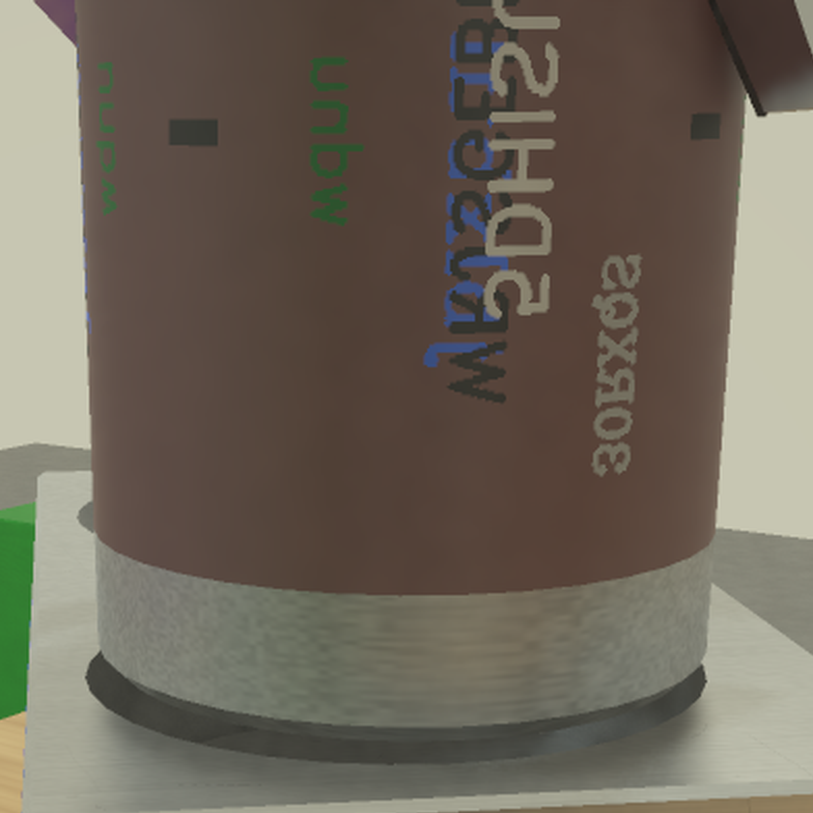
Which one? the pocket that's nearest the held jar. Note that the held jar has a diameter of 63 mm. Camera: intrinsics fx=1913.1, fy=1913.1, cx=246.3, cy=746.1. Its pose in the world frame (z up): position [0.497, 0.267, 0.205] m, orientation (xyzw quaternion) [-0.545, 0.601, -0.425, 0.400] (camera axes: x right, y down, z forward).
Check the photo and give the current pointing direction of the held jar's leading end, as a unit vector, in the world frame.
[0.01, 0.01, -1.00]
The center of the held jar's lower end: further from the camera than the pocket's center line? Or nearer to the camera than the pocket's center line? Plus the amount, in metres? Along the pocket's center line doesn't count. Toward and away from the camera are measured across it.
further, 0.0001 m
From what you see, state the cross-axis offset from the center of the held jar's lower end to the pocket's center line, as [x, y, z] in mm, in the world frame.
[0.0, 0.7, 0.0]
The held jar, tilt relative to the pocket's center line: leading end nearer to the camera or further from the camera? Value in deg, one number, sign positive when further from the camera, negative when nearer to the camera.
0.3
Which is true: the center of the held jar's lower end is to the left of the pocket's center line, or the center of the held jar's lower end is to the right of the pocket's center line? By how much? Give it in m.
right, 0.0006 m
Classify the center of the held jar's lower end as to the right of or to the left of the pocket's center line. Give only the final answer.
right
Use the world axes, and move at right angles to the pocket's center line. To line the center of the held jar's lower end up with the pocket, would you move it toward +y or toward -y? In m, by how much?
+y, 0.0007 m
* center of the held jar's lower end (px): (398, 651)
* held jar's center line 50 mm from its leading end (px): (406, 155)
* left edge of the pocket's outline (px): (89, 663)
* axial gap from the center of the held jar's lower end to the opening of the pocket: 0.0014 m
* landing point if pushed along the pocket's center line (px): (398, 664)
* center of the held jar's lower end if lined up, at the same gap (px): (392, 651)
